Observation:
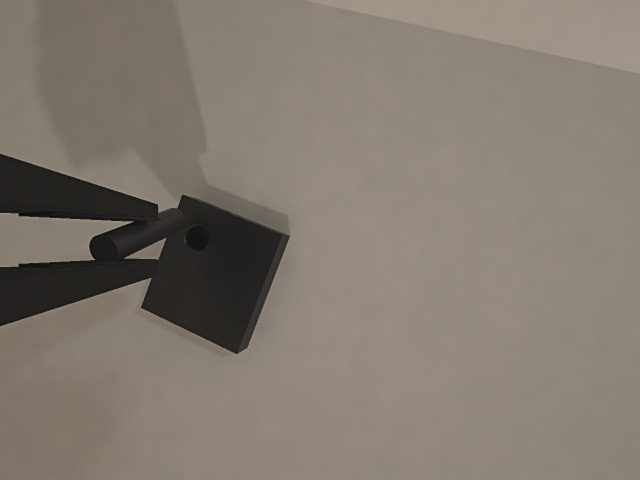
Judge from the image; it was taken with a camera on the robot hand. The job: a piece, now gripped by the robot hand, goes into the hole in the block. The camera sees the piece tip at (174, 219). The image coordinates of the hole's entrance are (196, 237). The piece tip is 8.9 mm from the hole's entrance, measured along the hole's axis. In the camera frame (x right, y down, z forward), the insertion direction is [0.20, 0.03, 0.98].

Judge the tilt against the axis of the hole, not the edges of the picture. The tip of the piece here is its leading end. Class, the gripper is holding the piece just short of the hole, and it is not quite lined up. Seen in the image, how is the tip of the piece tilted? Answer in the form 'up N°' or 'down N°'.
up 17°
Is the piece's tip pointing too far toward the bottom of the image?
No
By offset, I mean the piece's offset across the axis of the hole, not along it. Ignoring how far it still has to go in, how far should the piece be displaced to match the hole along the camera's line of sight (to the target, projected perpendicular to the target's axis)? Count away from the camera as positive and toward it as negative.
-4.9 mm
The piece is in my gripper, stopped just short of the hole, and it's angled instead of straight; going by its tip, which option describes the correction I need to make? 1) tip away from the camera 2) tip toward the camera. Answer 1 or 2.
2
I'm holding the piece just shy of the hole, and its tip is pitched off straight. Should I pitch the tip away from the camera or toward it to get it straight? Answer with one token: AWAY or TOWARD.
TOWARD
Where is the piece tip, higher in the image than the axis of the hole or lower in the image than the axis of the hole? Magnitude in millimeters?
6.3 mm higher
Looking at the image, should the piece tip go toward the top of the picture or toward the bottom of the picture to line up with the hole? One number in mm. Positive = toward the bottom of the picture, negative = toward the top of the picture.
6.3
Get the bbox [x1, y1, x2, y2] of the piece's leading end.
[163, 207, 185, 231]
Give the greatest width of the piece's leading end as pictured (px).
25
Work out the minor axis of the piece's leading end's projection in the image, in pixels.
21
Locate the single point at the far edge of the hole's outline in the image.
(185, 236)
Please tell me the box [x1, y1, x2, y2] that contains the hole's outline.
[185, 225, 207, 250]
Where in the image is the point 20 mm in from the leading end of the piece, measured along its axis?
(143, 233)
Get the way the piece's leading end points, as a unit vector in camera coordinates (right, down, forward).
[0.18, -0.28, 0.94]
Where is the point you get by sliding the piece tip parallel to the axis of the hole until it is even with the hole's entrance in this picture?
(186, 221)
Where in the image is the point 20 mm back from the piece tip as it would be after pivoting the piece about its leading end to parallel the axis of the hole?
(141, 215)
